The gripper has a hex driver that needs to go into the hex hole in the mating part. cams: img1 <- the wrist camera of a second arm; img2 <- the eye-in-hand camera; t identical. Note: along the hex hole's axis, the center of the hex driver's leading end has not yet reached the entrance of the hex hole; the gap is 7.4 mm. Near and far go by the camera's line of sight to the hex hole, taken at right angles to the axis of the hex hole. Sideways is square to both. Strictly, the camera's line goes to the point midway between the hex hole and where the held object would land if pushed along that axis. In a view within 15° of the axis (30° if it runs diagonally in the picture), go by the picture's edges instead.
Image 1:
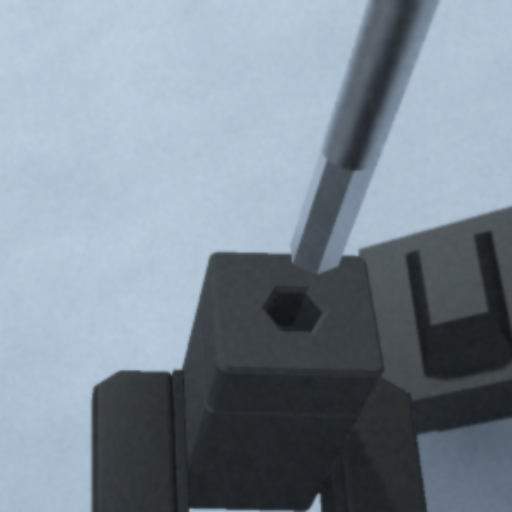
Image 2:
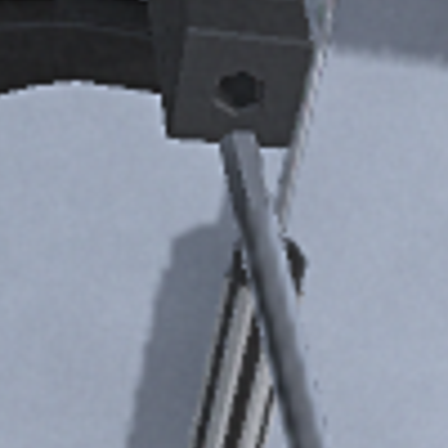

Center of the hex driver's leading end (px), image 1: [313, 257]
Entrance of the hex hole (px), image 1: [295, 309]
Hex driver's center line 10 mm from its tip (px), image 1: [350, 150]
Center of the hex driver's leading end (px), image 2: [238, 143]
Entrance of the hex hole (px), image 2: [239, 93]
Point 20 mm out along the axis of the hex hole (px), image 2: [265, 248]
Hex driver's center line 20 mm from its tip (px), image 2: [276, 305]
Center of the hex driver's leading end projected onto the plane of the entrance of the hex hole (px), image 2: [229, 88]
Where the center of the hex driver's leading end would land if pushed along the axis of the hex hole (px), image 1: [290, 319]
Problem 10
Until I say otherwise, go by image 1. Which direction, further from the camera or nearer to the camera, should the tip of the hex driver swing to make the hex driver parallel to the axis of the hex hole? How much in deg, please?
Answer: Further, 3 degrees
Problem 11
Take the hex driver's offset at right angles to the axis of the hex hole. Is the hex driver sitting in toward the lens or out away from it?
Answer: in
